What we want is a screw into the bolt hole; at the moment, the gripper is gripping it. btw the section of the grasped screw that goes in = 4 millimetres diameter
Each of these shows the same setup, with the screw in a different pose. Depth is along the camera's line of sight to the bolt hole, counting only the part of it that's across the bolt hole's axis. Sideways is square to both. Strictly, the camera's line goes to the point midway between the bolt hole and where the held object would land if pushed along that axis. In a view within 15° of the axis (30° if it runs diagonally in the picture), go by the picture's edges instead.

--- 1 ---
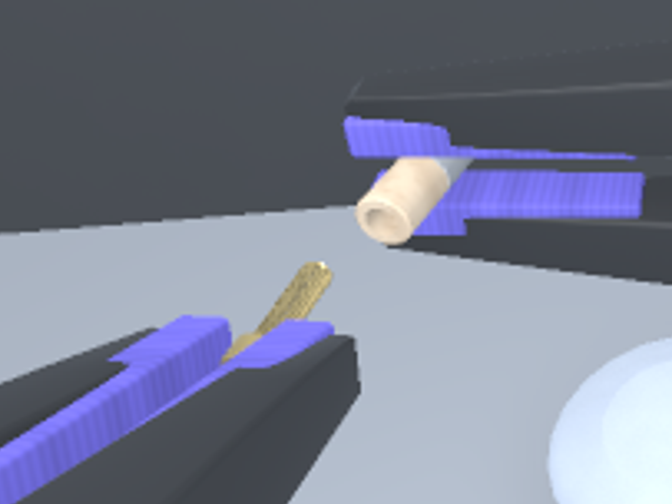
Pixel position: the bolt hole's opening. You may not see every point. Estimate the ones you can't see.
(382, 222)

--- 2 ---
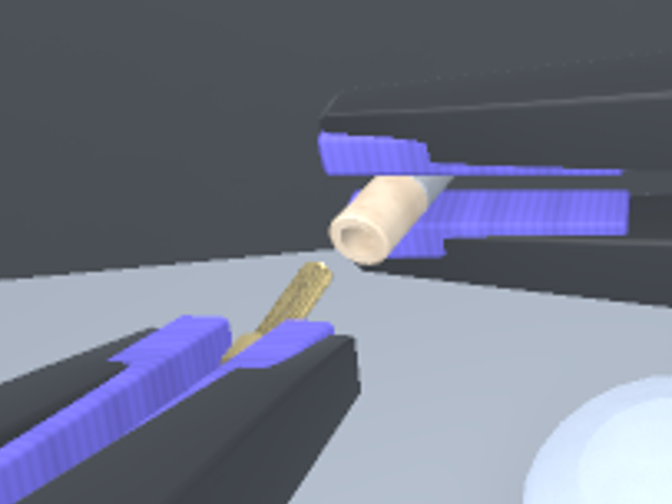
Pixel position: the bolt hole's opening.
(358, 241)

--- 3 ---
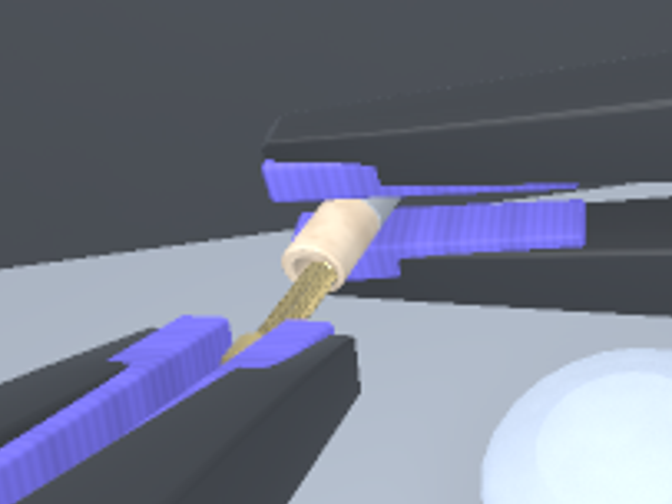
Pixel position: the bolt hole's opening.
(311, 271)

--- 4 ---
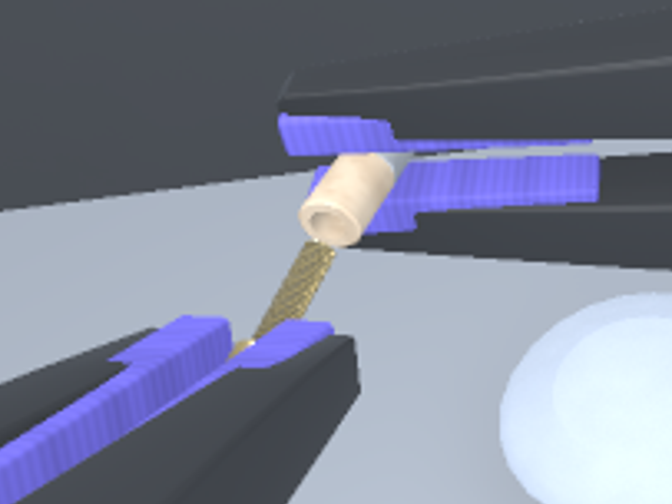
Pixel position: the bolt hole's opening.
(328, 225)

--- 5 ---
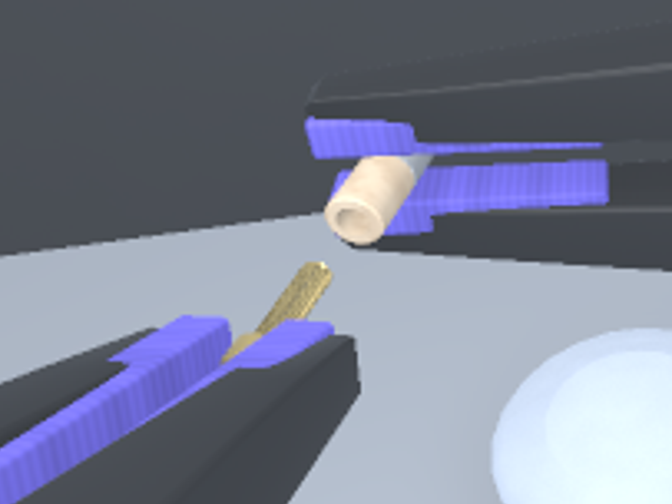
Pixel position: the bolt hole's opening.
(353, 222)

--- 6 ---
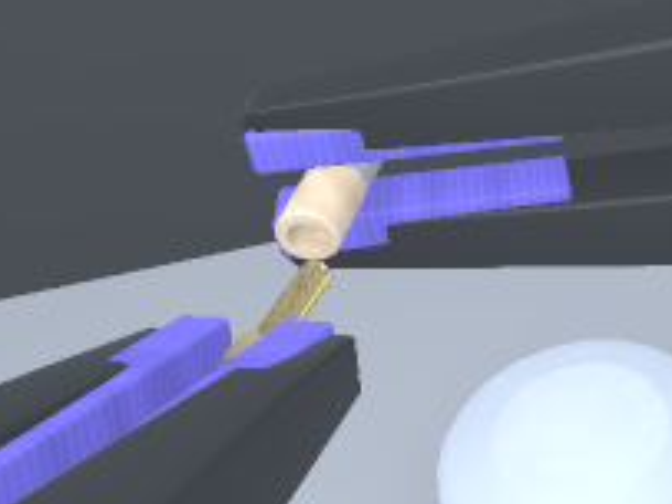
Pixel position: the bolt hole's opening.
(306, 237)

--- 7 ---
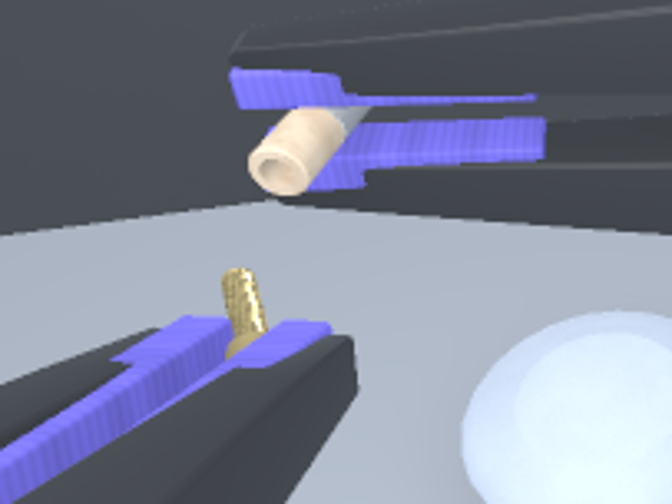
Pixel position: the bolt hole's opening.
(277, 173)
